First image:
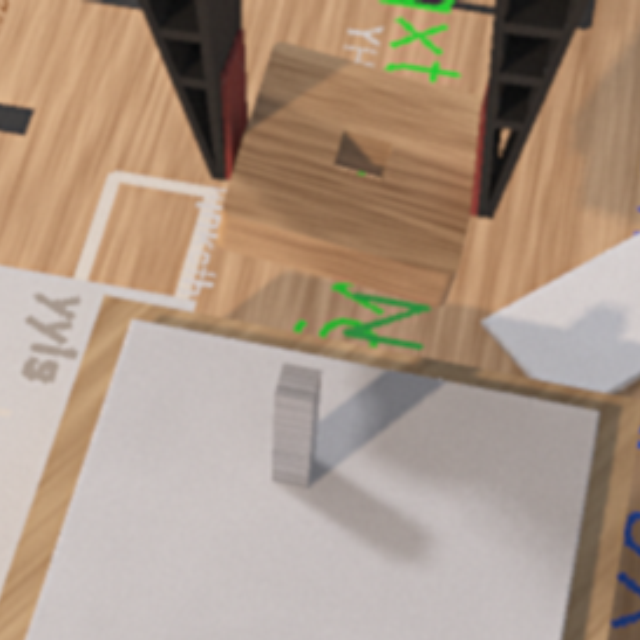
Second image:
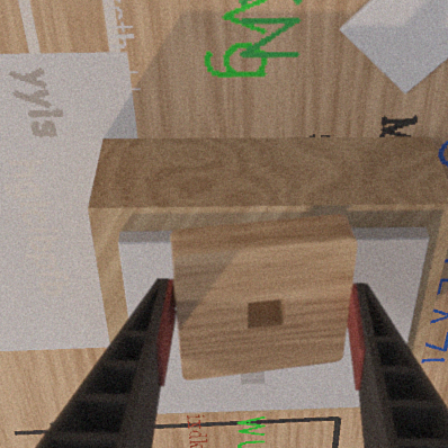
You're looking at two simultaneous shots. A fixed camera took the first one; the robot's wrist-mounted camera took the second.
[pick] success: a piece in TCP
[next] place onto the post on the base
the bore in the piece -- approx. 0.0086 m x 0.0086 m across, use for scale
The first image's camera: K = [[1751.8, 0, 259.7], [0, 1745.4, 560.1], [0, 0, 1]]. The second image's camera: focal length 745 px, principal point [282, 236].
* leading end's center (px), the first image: [353, 190]
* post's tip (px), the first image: [298, 382]
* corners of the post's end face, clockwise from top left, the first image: [283, 362], [321, 370], [313, 402], [274, 394]
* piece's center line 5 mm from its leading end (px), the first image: [358, 171]
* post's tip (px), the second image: [252, 376]
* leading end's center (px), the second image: [259, 286]
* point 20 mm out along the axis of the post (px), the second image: [255, 436]
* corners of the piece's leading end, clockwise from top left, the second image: [169, 228], [347, 212], [333, 334], [179, 353]
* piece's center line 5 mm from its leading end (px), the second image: [262, 300]
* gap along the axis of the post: 5 mm
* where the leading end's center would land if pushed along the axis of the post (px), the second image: [258, 273]
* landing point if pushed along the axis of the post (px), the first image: [351, 207]
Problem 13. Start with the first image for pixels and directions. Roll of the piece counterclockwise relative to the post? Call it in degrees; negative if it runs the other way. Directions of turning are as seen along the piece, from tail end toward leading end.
0
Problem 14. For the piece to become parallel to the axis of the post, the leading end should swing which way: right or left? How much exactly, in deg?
7° right
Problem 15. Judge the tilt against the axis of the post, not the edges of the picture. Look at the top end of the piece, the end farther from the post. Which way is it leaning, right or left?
Right
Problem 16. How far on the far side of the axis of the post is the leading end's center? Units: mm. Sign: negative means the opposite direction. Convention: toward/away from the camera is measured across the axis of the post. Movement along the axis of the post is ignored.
38
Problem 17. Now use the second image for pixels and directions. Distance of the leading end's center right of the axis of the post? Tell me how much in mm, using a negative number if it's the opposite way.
3
